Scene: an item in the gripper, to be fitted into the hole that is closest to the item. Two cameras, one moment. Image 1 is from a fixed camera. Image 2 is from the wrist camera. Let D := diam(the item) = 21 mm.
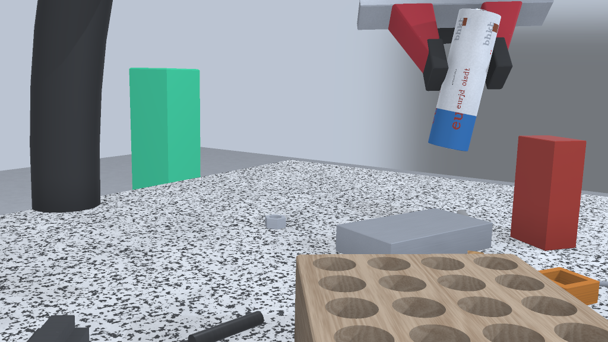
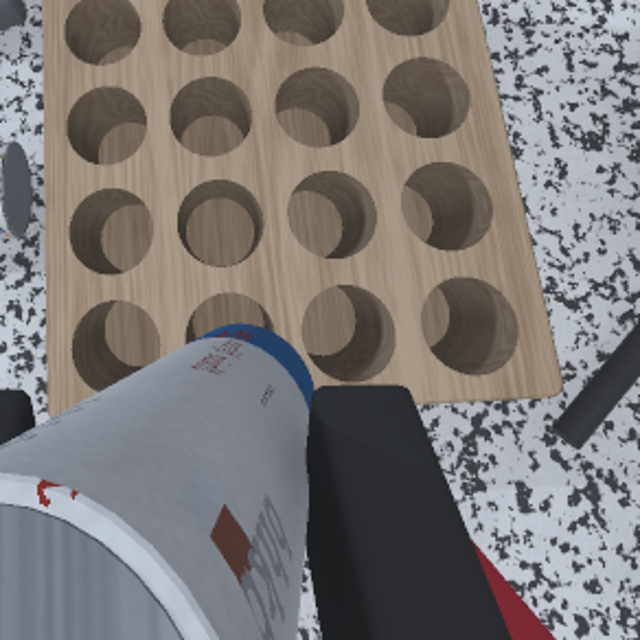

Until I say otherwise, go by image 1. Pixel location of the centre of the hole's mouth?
x=442, y=263

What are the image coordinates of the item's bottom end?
x=447, y=147

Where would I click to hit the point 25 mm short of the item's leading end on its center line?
x=459, y=100

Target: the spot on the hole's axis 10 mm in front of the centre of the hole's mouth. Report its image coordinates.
x=443, y=245

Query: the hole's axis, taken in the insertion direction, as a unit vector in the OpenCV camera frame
[-0.02, 0.99, 0.16]

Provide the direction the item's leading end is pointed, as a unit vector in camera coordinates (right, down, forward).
[-0.20, 0.97, 0.16]

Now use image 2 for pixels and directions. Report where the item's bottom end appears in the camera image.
x=244, y=397

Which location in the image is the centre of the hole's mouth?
x=230, y=339

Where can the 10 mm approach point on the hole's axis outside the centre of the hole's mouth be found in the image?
x=231, y=345

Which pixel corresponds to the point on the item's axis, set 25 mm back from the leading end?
x=213, y=445

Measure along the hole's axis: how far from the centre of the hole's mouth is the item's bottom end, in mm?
64 mm

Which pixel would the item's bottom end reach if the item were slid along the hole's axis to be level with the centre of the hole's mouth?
x=234, y=343

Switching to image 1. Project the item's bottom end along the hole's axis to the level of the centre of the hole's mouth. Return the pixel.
x=440, y=262

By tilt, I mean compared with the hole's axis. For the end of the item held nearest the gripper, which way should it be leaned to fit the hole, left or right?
left

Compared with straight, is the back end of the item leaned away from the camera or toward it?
Away from the camera

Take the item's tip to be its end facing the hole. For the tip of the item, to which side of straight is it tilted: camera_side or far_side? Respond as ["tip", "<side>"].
["tip", "camera_side"]

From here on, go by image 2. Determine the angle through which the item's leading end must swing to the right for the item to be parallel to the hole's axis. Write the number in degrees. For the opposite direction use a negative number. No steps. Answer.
-10

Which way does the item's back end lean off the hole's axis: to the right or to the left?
Left

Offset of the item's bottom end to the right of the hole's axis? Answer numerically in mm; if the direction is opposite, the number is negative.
1

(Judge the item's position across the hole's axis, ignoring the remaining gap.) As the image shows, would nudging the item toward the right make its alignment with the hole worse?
Yes
